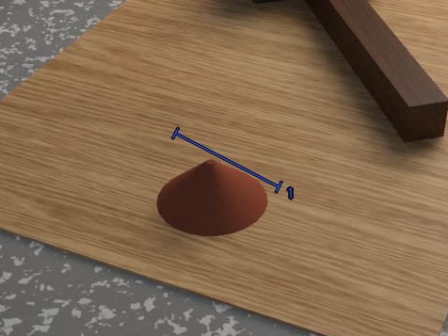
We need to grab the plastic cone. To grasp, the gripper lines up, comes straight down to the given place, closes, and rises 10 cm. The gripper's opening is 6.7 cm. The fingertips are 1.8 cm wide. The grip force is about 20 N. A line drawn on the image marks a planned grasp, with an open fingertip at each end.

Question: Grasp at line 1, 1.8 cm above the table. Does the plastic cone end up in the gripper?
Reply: No
